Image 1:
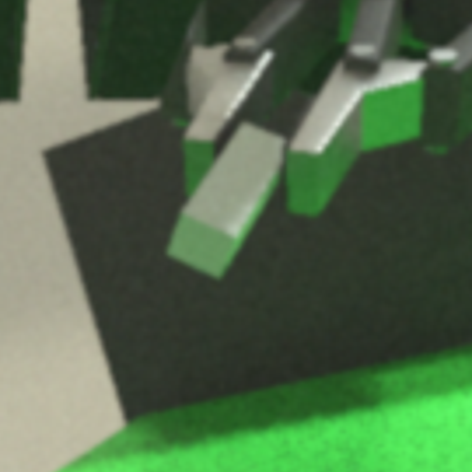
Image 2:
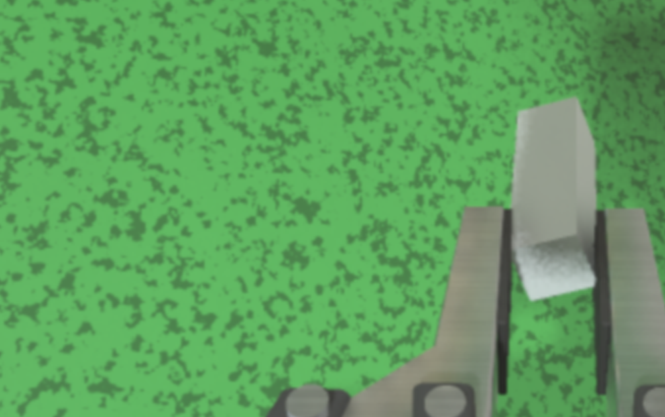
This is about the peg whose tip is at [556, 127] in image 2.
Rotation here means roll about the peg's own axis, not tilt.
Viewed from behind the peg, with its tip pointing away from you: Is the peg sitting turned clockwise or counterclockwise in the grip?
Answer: Counterclockwise

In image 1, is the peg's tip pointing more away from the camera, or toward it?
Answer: Toward

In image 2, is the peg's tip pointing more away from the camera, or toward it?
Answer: Away
